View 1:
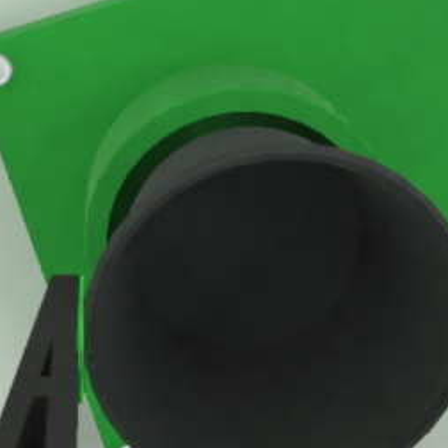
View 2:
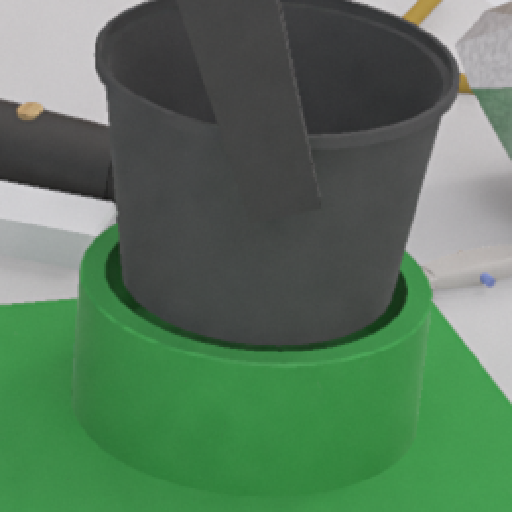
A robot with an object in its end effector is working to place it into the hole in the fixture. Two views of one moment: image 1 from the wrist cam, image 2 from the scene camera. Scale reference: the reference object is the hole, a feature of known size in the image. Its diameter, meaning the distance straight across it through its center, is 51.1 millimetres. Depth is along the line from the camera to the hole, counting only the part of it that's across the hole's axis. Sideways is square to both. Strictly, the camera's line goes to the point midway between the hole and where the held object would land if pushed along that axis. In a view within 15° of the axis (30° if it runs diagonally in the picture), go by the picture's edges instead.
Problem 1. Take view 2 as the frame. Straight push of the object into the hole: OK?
Yes. It's lined up and straight, so push it straight in.
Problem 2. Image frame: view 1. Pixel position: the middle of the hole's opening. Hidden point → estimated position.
(239, 243)
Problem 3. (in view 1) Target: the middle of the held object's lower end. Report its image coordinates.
(244, 243)
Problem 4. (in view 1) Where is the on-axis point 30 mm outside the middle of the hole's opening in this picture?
(262, 308)
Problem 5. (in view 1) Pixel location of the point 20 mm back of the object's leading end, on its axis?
(259, 284)
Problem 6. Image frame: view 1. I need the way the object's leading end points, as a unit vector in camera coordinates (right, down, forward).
[0.00, -0.36, 0.93]
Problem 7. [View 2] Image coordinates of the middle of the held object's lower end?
(257, 279)
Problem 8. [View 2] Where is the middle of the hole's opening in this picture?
(256, 277)
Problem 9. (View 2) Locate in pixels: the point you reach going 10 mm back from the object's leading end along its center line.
(261, 226)
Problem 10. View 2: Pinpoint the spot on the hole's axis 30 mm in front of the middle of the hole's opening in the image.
(271, 116)
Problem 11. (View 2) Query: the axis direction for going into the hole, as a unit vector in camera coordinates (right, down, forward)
[-0.06, 0.89, 0.45]
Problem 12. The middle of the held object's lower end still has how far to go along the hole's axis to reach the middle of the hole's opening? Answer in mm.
0.2 mm
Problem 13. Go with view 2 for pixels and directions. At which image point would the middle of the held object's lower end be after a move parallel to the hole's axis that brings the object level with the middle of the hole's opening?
(256, 280)
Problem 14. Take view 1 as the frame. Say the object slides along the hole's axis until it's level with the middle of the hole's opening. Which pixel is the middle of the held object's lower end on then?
(244, 242)
